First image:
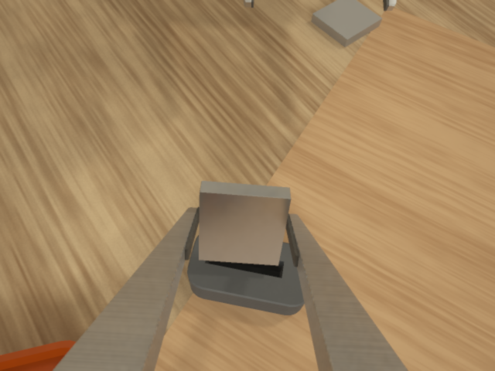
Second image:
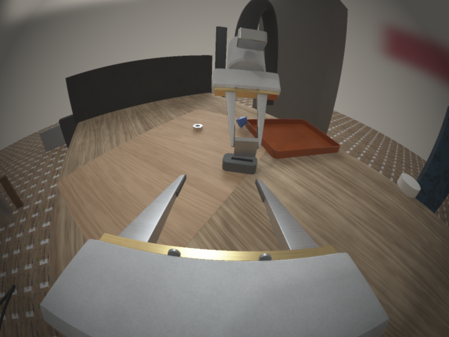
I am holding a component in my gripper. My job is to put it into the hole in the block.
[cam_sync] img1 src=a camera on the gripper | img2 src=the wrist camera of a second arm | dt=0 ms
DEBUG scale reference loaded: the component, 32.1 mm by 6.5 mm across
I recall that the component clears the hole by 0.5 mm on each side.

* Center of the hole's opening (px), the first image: x=244, y=262
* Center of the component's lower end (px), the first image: x=238, y=256
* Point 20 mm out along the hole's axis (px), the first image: x=247, y=244
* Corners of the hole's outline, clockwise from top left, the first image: x=208, y=246, x=284, y=261, x=281, y=278, x=204, y=263
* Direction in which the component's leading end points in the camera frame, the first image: [-0.08, 0.78, 0.61]
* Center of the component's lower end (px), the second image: x=244, y=155
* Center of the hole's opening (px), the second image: x=242, y=159
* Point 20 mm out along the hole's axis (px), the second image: x=243, y=148
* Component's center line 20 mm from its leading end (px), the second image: x=245, y=146
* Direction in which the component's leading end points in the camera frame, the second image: [0.00, 0.55, 0.84]
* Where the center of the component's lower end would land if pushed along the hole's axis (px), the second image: x=243, y=159
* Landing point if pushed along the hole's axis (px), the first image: x=238, y=263
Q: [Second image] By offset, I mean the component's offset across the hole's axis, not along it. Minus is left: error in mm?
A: 2.7 mm
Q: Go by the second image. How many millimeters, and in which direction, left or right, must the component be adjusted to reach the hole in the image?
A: 2.7 mm, left
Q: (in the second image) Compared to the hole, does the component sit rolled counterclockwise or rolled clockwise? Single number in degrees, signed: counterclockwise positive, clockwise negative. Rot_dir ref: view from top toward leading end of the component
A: 8
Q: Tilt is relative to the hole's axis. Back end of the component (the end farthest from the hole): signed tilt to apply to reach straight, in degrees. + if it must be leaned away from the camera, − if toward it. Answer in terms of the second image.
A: 22°
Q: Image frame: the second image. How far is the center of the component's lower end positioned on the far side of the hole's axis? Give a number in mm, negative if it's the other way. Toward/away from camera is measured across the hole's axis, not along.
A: 0.8
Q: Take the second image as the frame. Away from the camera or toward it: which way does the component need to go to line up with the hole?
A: toward
